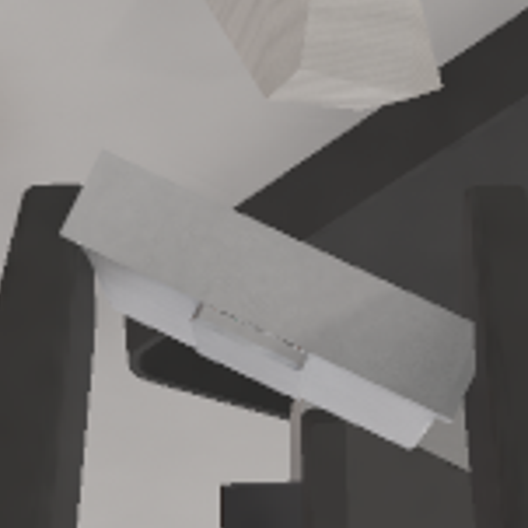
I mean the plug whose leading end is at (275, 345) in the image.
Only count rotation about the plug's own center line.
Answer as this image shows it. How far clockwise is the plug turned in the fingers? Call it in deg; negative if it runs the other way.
25
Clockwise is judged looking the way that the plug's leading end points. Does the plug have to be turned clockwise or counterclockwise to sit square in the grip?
counterclockwise
